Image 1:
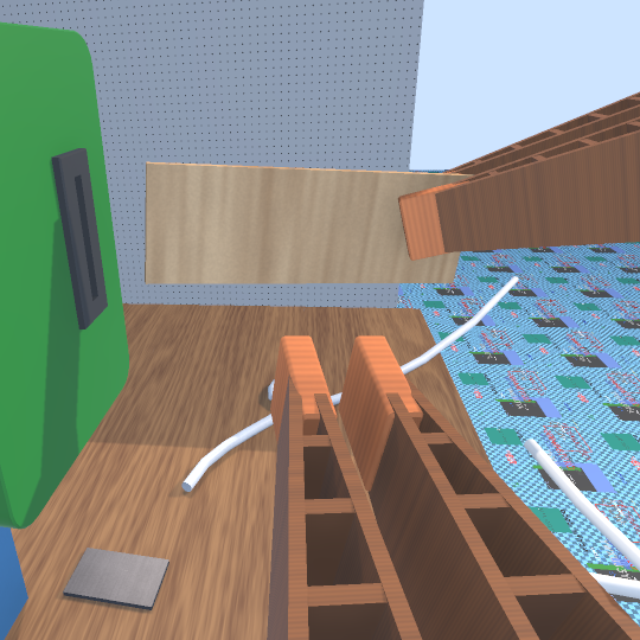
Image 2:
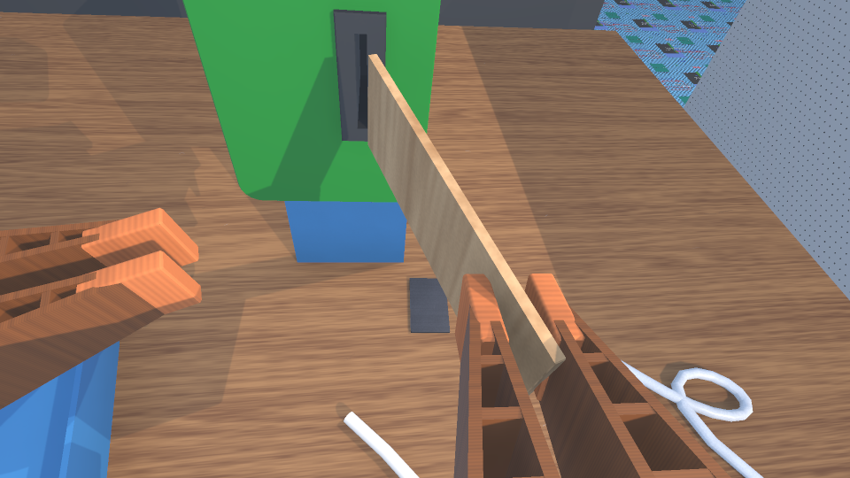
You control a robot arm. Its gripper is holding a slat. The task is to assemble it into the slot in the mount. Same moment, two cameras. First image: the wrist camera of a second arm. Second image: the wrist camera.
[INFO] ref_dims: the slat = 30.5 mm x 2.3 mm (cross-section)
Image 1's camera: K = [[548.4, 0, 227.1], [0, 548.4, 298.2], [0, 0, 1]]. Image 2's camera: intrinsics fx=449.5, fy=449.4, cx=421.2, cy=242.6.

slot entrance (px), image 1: [87, 240]
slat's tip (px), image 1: [145, 225]
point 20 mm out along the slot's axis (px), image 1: [164, 241]
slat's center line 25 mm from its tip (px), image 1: [243, 226]
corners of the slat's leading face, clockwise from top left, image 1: [145, 161], [146, 163], [145, 284], [144, 280]
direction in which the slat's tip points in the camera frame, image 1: [-0.98, 0.01, -0.19]
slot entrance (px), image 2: [361, 85]
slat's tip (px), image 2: [371, 102]
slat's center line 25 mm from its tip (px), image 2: [405, 163]
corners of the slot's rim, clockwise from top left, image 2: [354, 33], [366, 34], [368, 128], [357, 128]
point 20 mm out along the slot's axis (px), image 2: [359, 123]
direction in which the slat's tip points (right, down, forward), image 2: [-0.40, -0.77, 0.49]
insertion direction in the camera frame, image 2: [-0.06, -0.76, 0.65]
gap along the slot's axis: 15 mm
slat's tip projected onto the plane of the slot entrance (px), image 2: [372, 76]
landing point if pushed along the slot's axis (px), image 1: [90, 224]
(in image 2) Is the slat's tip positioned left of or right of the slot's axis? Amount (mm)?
3 mm right
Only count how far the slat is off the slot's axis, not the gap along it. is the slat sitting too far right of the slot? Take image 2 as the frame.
yes
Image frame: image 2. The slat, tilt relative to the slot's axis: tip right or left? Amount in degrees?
21 degrees left
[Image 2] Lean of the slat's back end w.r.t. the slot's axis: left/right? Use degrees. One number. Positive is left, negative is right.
-21
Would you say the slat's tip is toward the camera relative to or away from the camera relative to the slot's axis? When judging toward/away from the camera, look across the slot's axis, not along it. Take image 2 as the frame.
toward
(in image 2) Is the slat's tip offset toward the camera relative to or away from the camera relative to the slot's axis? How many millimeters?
3 mm toward
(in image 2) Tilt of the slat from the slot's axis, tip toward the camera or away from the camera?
toward
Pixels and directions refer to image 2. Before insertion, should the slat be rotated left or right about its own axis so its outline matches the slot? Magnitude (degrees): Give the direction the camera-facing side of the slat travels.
0 degrees
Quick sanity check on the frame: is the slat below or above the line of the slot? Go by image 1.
Above
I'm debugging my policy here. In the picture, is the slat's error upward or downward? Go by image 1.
Upward
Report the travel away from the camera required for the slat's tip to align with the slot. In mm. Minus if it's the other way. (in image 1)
-2
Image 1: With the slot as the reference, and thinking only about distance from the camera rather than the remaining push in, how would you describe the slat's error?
Further from the camera than the target
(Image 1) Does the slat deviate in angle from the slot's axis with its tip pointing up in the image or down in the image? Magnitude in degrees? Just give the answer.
0 degrees
